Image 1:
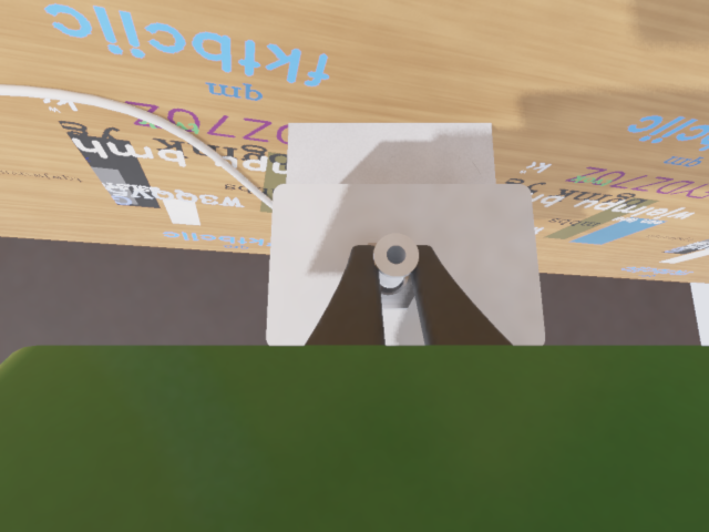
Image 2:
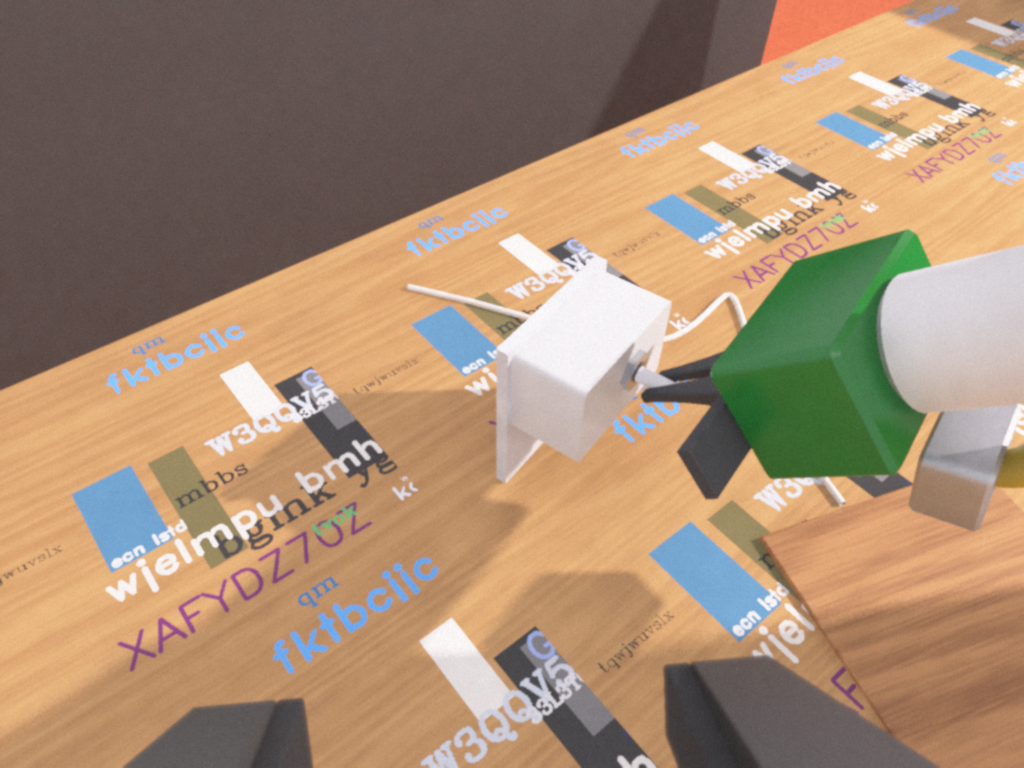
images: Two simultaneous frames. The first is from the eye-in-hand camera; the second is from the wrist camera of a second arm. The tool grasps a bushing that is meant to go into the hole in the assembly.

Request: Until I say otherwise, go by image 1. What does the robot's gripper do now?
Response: It's lined up and straight, so slide it straight in.
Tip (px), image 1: (389, 274)
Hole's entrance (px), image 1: (387, 274)
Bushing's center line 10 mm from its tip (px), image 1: (392, 264)
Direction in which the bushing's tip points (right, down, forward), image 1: [0.00, 0.23, 0.97]
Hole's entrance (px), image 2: (637, 372)
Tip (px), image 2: (639, 373)
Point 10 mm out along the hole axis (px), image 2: (657, 382)
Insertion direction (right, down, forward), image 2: [-0.81, -0.44, 0.39]
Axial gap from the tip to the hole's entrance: 1 mm
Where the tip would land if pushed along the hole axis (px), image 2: (637, 372)
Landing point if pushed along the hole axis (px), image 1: (389, 274)
